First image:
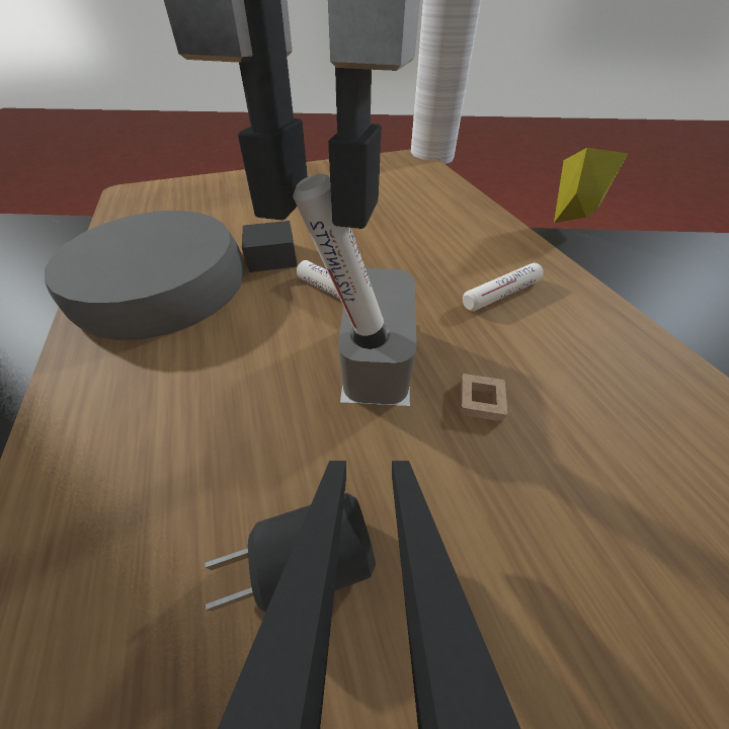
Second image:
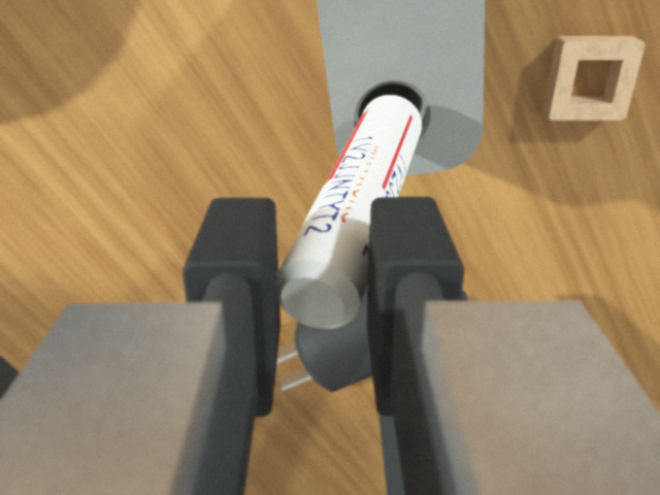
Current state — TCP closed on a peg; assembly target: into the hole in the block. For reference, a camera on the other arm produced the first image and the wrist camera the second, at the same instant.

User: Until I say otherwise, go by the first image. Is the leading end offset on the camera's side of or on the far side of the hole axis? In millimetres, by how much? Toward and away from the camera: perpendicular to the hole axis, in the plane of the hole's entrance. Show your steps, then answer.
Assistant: The first image: leading end at (369, 327), hole at (369, 334)
The second image: leading end at (393, 120), hole at (391, 118)
Let g be the gap along the axis, d the offset away from the first image's camera, and s the offset to the right in the first image
s ≈ 0.0 mm
In the first image it looks 3.3 mm out along the axis: 0.66 g + 0.75 d = 3.3
In the second image it looks 0.6 mm out along the axis: 0.41 g - 0.91 d + 0.07 s = 0.6
Solving: g = 3.8 mm, d = 1.1 mm
So: far side, 1.1 mm

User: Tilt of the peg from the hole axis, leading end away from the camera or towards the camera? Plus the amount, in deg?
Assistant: towards, 1°

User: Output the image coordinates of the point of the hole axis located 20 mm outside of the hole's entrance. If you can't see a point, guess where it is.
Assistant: (369, 303)

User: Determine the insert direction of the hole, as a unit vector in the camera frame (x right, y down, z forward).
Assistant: [0.00, 0.59, 0.81]

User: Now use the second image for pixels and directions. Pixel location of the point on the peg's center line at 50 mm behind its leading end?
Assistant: (341, 236)

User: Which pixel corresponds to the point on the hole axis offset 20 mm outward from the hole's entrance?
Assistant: (400, 154)

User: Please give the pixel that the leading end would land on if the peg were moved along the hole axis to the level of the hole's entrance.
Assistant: (391, 114)

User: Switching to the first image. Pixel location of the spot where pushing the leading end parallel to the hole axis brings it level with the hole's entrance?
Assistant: (369, 332)

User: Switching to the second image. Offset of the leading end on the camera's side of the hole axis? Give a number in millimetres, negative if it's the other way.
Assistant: +1.0

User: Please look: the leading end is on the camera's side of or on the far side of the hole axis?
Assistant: camera's side
